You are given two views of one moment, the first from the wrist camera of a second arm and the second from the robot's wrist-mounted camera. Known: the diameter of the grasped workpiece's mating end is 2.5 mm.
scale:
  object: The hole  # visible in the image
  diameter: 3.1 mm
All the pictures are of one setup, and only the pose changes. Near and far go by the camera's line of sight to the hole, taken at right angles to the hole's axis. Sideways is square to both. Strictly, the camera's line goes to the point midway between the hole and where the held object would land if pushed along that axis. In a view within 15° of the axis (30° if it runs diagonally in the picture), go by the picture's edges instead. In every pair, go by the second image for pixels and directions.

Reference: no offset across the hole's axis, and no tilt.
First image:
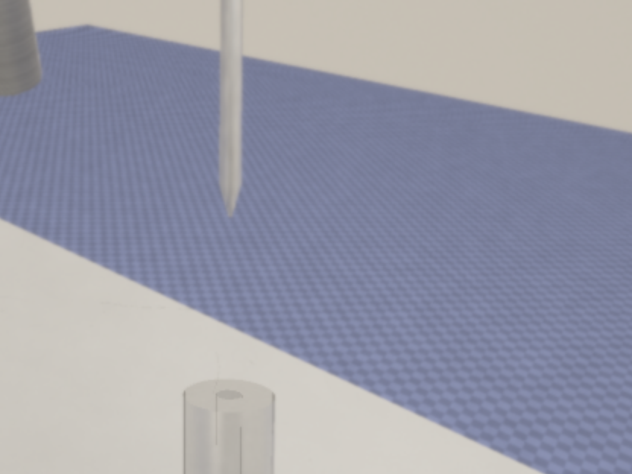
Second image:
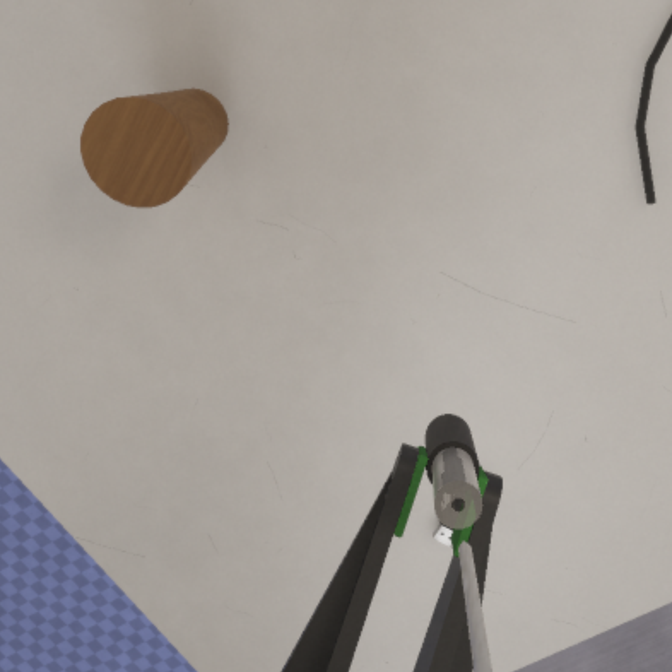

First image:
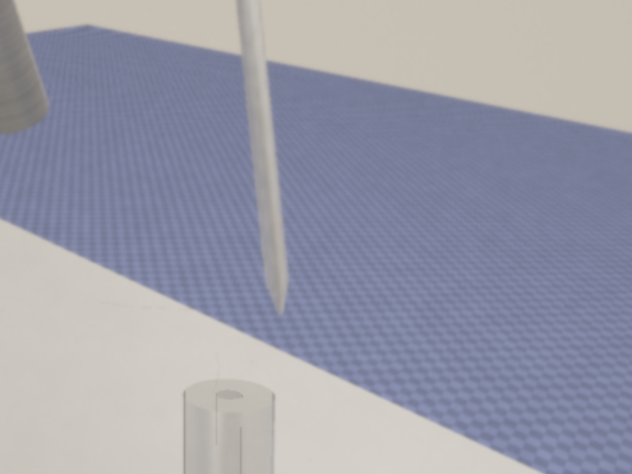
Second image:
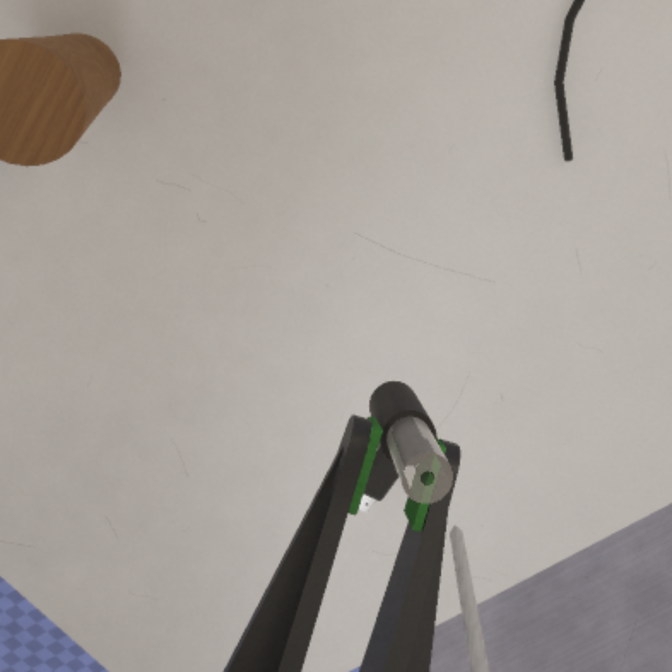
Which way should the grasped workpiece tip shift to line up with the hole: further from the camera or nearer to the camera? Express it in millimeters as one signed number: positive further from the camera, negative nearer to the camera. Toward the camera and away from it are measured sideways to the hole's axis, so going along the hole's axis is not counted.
-6.8
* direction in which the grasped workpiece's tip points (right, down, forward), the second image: [-0.03, -0.05, 1.00]

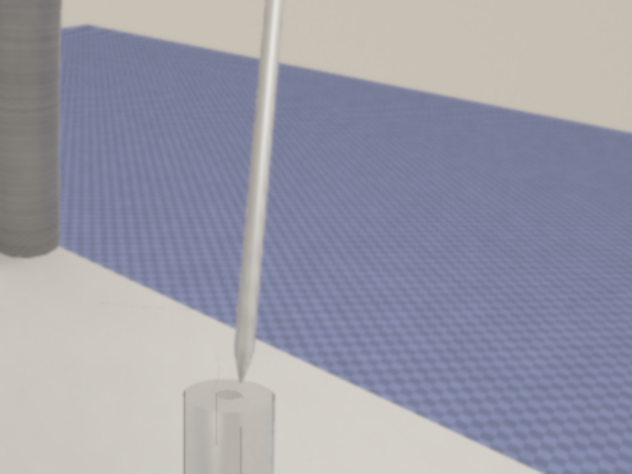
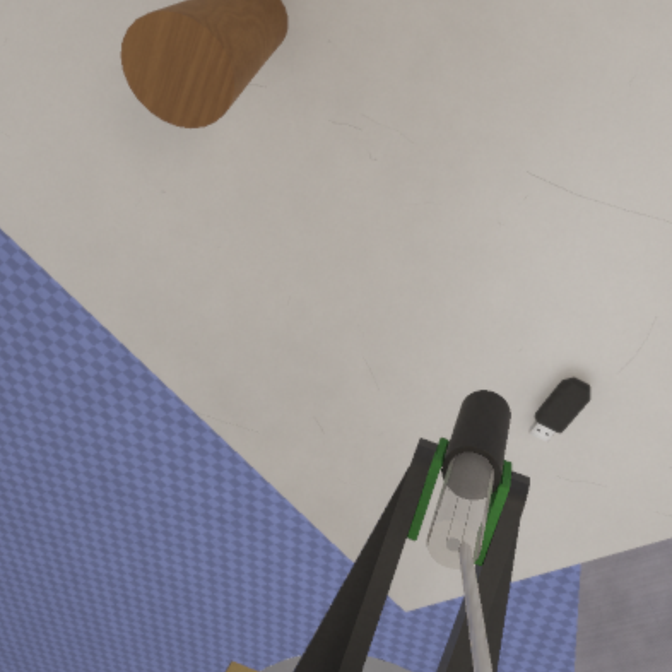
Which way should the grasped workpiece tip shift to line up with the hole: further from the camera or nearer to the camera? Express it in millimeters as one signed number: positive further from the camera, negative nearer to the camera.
1.8
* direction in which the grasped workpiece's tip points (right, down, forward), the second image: [-0.01, -0.01, 1.00]

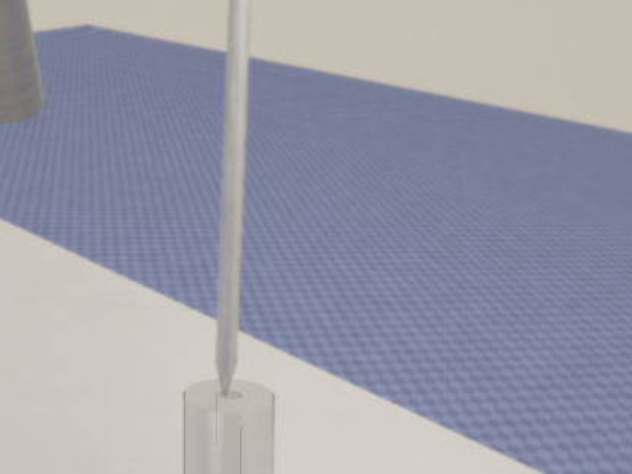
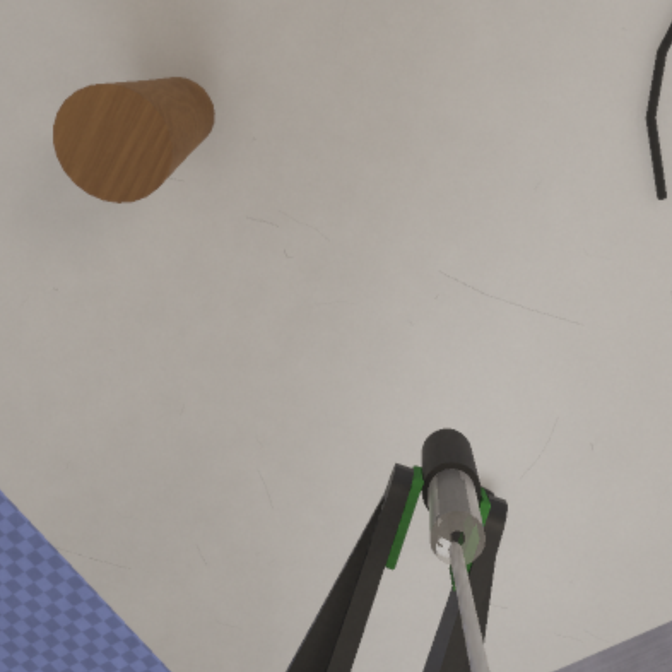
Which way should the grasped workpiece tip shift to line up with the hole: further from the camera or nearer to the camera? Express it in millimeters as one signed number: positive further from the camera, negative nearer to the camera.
-0.5
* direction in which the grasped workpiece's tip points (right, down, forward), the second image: [-0.04, -0.01, 1.00]
